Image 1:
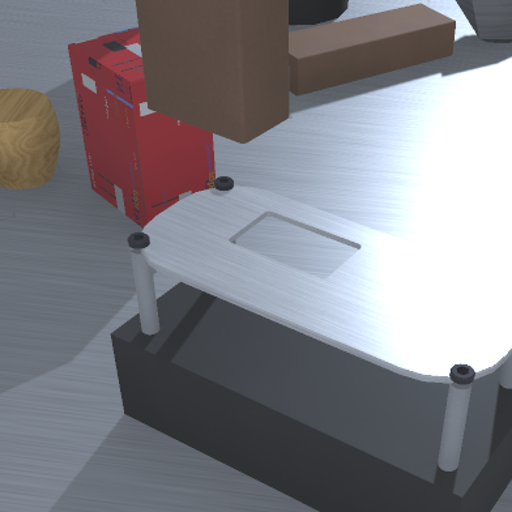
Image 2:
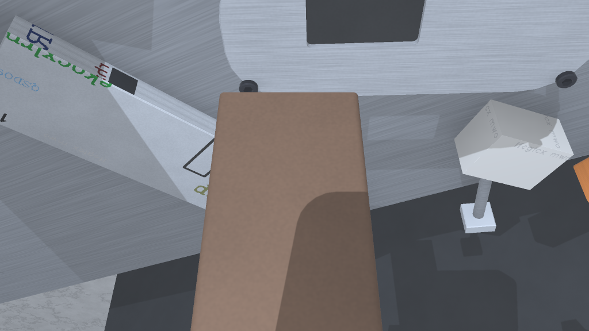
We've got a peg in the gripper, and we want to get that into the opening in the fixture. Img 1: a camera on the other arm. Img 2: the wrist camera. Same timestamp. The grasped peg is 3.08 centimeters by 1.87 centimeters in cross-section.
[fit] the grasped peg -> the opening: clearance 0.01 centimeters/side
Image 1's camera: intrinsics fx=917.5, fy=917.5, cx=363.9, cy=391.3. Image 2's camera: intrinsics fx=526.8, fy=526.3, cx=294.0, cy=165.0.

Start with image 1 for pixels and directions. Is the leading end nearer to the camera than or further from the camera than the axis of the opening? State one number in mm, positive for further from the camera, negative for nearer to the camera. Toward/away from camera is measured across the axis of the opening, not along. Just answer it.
8.8
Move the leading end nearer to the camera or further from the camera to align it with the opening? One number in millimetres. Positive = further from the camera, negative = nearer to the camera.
-8.8
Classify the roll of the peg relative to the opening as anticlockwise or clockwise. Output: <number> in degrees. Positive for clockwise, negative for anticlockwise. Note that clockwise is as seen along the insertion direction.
2
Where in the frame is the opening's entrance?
(295, 243)
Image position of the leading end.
(218, 112)
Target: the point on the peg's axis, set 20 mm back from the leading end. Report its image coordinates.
(213, 30)
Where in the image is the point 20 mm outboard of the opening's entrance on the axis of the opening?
(295, 175)
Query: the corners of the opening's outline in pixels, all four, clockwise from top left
(226, 240), (268, 210), (363, 245), (325, 279)
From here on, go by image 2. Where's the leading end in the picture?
(289, 121)
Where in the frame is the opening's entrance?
(364, 18)
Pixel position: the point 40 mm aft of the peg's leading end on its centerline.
(287, 277)
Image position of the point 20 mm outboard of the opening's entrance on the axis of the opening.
(371, 69)
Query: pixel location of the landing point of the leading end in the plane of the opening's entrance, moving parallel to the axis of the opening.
(289, 33)
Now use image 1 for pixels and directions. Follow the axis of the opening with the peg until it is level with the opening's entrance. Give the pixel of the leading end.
(225, 226)
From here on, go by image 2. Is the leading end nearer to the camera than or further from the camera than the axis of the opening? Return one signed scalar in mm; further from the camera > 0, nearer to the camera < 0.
2.7
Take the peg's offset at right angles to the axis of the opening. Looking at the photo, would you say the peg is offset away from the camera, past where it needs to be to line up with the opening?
Yes
